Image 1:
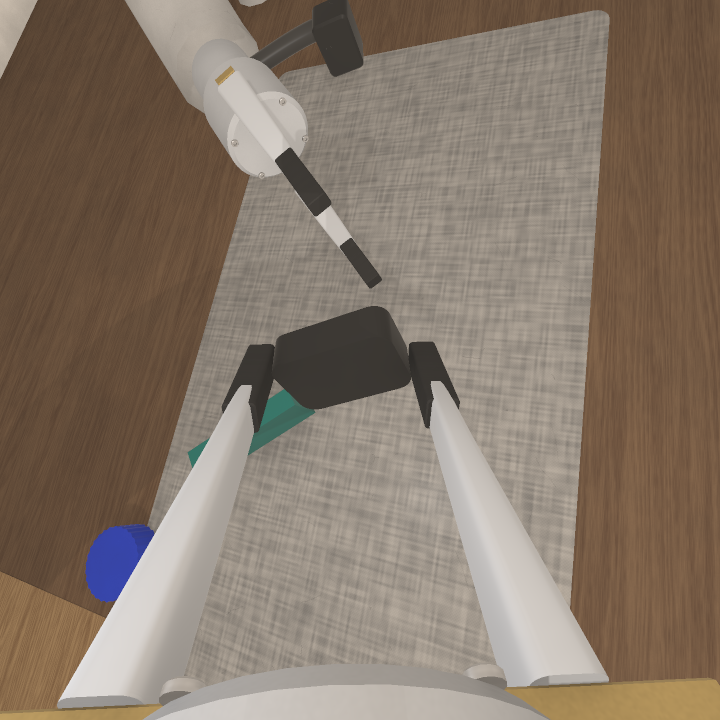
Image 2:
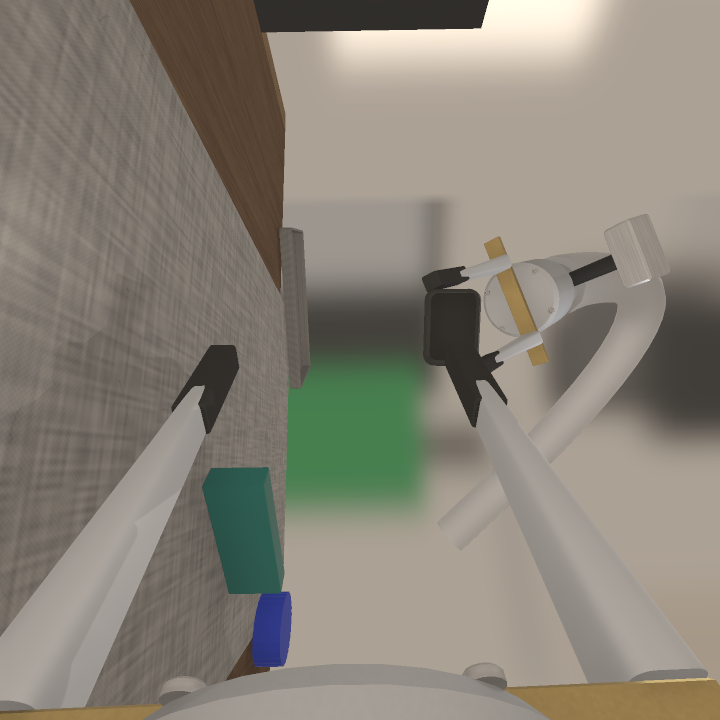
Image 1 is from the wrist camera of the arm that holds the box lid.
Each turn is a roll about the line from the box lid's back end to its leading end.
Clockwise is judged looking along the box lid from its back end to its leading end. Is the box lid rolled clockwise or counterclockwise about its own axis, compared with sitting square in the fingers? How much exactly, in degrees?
Counterclockwise, 24°
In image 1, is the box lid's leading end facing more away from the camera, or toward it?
Away
